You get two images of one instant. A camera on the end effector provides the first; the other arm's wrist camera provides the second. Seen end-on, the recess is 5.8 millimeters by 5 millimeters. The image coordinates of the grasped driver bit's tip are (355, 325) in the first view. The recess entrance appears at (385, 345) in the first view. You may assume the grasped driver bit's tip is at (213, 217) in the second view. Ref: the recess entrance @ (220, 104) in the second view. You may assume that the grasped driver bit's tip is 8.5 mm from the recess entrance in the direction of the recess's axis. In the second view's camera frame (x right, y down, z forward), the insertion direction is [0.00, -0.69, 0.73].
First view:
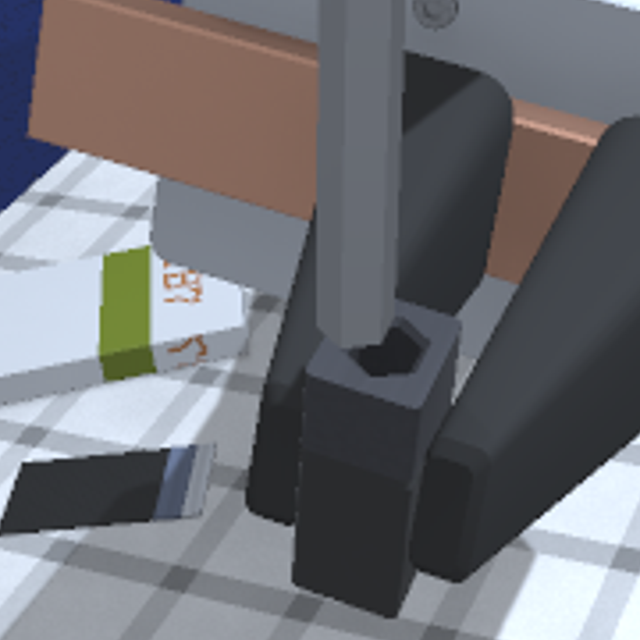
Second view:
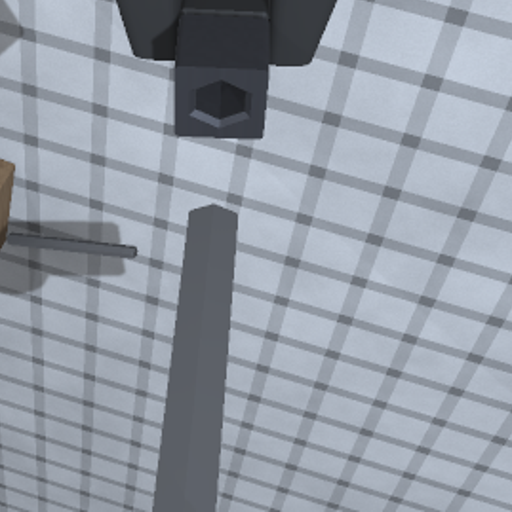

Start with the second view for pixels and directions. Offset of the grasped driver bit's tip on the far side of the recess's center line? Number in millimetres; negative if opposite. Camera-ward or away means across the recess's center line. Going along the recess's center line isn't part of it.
7
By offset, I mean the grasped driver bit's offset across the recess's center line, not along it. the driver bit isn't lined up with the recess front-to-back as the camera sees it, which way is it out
back, away from the camera
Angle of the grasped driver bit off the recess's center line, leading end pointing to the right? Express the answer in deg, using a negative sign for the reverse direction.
2
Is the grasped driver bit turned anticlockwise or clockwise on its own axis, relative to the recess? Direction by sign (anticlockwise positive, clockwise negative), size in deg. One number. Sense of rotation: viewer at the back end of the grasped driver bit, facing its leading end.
1
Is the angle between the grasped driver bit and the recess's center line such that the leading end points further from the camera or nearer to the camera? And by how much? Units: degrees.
Nearer, 2°
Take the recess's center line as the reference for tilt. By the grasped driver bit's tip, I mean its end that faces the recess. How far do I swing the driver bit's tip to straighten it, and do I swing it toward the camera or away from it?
2°, away from the camera
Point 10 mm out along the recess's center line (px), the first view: (396, 244)
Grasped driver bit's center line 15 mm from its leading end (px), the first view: (358, 156)
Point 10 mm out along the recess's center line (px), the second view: (216, 182)
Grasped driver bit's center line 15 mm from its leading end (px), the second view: (199, 358)
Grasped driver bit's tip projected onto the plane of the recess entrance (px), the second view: (216, 152)
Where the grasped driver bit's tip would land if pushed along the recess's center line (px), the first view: (347, 413)
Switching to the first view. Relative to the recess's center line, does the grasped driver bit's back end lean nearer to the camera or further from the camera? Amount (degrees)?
Nearer, 1°
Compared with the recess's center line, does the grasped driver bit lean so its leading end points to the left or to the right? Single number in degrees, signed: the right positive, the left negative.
3
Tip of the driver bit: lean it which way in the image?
Left
